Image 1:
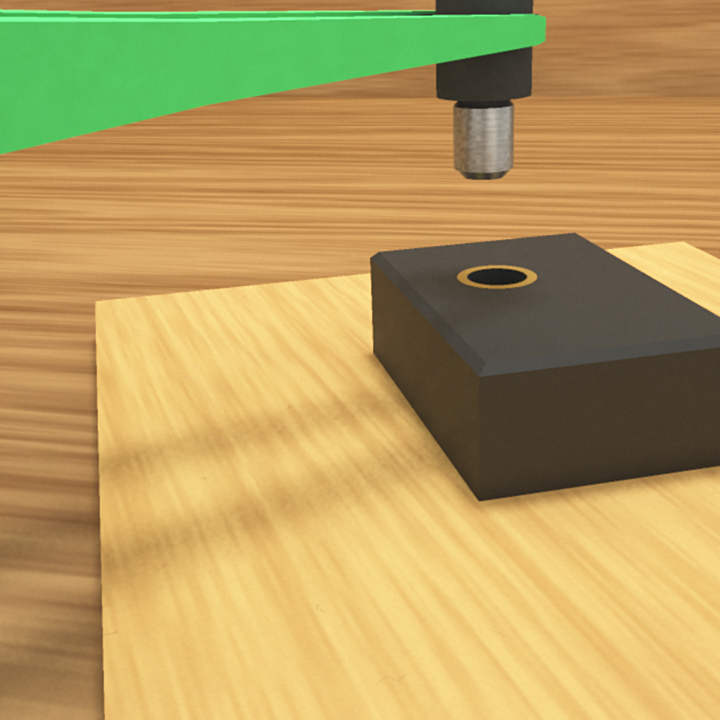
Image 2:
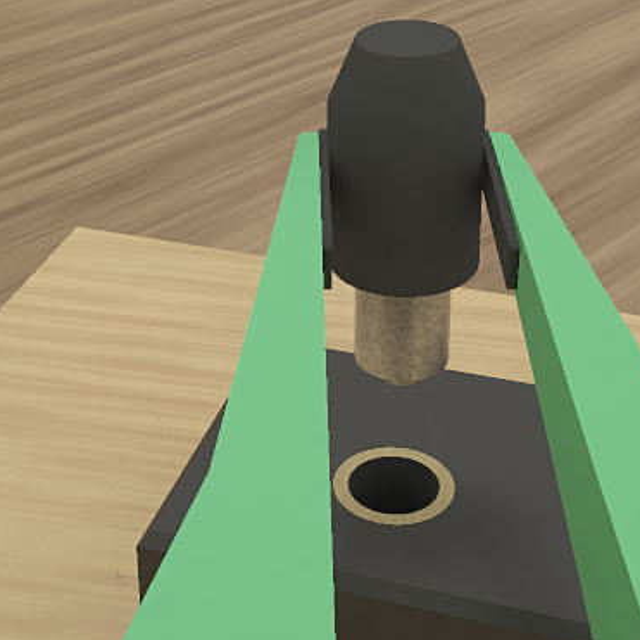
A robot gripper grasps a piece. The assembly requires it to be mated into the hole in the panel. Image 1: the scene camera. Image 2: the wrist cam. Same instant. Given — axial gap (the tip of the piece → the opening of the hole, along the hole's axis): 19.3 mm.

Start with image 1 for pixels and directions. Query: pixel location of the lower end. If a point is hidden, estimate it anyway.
(483, 176)
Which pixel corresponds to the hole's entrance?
(497, 276)
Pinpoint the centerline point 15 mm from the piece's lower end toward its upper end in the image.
(483, 89)
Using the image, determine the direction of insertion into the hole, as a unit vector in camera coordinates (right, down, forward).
[0.04, 0.93, 0.36]
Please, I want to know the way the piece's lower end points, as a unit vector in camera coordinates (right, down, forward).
[0.04, 0.94, 0.34]
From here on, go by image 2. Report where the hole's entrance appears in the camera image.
(393, 485)
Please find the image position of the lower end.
(401, 367)
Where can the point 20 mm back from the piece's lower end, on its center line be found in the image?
(404, 209)
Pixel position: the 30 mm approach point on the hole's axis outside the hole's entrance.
(401, 269)
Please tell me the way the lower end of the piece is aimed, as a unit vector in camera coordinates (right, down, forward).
[0.02, 0.90, 0.44]
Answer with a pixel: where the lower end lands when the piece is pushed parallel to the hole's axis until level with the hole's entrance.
(396, 502)
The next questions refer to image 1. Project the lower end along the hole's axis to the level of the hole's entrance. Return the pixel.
(482, 280)
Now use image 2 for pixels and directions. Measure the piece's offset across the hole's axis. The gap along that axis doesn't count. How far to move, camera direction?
3 mm away from the camera.
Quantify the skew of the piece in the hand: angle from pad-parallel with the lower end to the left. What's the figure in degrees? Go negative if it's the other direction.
-1
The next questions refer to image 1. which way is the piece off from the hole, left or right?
left
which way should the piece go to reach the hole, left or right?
right
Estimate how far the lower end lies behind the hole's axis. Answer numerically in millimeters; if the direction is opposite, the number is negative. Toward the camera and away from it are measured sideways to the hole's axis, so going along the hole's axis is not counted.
-2
